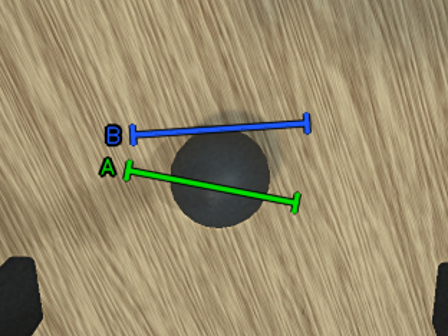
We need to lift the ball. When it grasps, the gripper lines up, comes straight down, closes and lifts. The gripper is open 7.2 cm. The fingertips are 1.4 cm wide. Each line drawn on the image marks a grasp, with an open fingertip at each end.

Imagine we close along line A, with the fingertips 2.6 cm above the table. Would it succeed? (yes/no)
yes
